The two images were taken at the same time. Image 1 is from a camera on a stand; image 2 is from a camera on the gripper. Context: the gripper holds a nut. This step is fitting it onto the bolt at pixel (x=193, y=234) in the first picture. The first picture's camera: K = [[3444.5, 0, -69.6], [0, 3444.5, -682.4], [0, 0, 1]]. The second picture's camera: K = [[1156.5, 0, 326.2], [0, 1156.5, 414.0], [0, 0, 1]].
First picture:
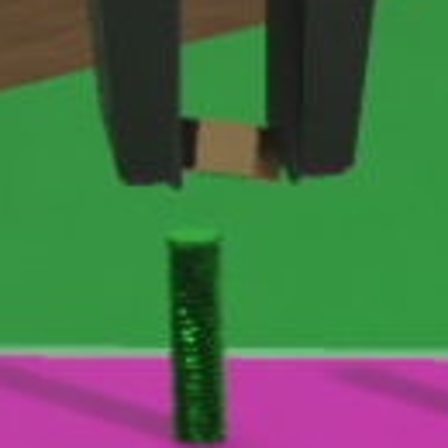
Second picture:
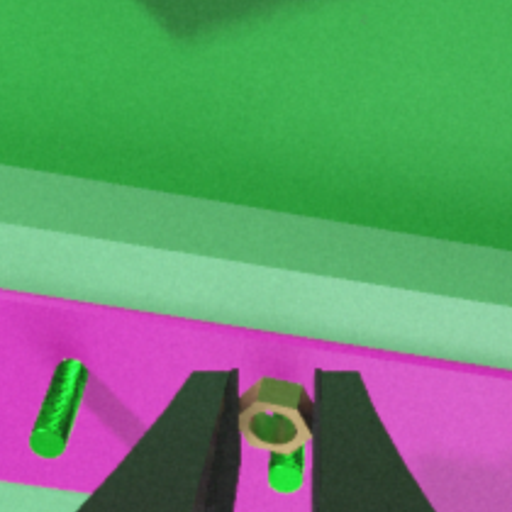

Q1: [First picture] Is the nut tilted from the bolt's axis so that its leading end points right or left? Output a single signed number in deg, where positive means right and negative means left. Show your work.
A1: Leading end at [223, 175]
10 mm back along its center line: [233, 71]
If it were straight, that would be at [220, 73]
The difference has a component of 13.0 px right
At about 10.28 px/mm, that's 13.0 / 10.28 = 1.3 mm
Its back end leans asin(1.3 / 10) = 7° that way, so its leading end points left
=> -7
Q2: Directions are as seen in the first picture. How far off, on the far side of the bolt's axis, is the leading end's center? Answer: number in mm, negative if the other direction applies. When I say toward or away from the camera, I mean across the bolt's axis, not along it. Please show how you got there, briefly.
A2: The first picture: leading end at [223, 175], bolt at [193, 234]
The second picture: leading end at [279, 401], bolt at [285, 479]
Let g be the gap along the axis, d the offset away from the first picture's camera, and s the offset to the right in the first picture
s ≈ 3.2 mm
In the first picture it looks 5.5 mm out along the axis: 0.96 g + 0.28 d = 5.5
In the second picture it looks -10.9 mm out along the axis: 0.61 g + 0.79 d - 0.06 s = -10.9
Solving: g = 12.5 mm, d = -23.2 mm
=> -23.2
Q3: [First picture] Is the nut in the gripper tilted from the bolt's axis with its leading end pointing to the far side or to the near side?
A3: near side
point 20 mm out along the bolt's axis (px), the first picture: [188, 43]
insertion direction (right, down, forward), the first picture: [0.03, 1.00, 0.02]
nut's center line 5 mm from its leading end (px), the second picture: [272, 427]
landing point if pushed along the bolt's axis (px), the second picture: [282, 355]
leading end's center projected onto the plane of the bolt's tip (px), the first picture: [227, 302]
